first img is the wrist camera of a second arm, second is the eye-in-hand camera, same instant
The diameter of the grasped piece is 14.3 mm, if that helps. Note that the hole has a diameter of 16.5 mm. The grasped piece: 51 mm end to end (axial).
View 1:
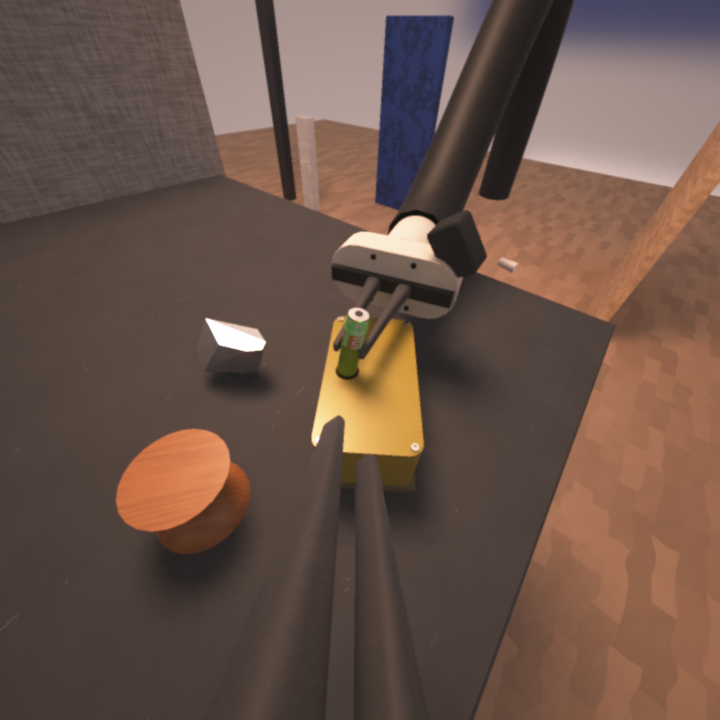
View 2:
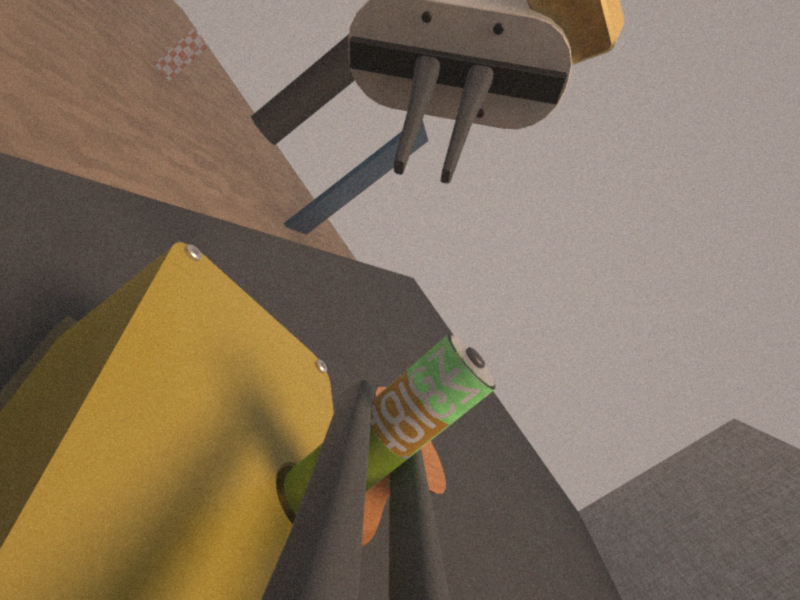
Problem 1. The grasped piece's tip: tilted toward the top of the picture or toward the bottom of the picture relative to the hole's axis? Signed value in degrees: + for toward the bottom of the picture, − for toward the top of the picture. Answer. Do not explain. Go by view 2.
5

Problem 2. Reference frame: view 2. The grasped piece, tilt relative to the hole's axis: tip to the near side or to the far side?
far side

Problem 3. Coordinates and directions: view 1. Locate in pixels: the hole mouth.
(347, 370)

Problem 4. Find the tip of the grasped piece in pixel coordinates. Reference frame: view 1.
(346, 369)

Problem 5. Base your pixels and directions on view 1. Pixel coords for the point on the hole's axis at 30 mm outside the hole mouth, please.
(347, 340)

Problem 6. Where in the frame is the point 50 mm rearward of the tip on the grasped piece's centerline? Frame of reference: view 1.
(358, 314)

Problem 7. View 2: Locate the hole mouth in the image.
(302, 497)

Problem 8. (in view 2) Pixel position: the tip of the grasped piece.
(307, 496)

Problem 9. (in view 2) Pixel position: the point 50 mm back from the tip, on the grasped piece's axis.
(473, 359)

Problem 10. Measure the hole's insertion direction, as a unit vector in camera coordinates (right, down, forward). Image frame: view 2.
[-0.81, 0.58, 0.14]

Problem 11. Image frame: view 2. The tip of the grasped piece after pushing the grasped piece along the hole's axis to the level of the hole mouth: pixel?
(304, 499)

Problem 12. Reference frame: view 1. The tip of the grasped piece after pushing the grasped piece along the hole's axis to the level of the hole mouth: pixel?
(346, 370)

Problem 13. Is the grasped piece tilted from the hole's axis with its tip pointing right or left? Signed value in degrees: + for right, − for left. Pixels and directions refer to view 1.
-9

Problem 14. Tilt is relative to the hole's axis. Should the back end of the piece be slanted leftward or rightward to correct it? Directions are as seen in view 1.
It should be slanted leftward.
